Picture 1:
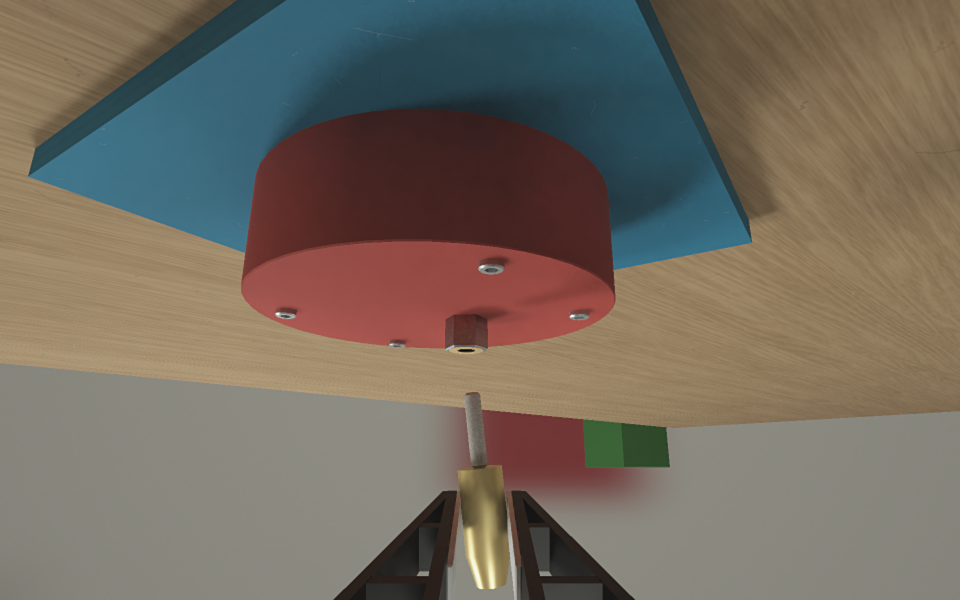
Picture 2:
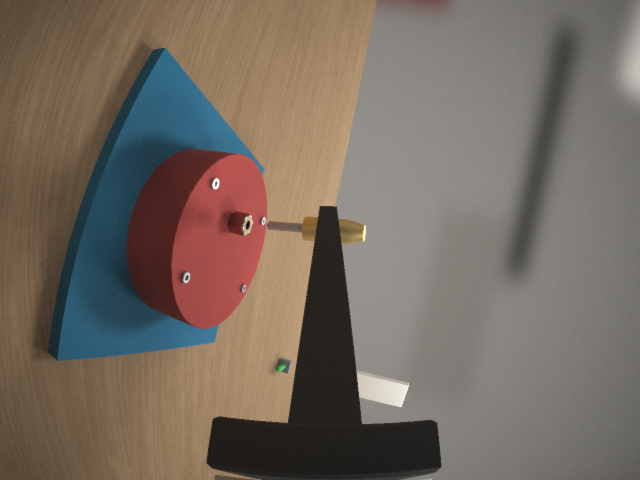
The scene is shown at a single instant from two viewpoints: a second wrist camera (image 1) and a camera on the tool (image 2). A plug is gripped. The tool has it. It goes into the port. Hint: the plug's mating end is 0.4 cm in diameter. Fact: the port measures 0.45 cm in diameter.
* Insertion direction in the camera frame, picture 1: [0.00, -0.96, 0.29]
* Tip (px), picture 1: (471, 392)
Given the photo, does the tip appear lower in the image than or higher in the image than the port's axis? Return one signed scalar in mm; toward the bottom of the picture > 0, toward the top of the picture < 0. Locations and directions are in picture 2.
-2
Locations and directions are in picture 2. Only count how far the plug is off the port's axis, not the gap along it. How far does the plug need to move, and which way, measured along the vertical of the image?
2 mm toward the bottom
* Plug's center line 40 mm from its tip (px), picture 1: (489, 565)
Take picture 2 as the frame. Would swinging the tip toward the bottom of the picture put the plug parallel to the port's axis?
No
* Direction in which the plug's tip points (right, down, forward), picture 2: [-0.96, -0.09, 0.25]
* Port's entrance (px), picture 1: (466, 350)
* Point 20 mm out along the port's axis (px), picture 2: (286, 234)
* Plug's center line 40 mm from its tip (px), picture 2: (355, 232)
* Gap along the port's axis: 10 mm
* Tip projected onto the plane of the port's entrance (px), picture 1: (472, 351)
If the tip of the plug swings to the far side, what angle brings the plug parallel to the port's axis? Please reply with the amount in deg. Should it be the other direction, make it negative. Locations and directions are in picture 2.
-2
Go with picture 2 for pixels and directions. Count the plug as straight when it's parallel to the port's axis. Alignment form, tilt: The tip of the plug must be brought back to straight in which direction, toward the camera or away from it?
The tip must be brought back 2° toward the camera.
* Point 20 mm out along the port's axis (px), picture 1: (465, 432)
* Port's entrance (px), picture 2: (247, 225)
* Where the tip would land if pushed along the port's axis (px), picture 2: (248, 220)
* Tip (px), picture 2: (268, 225)
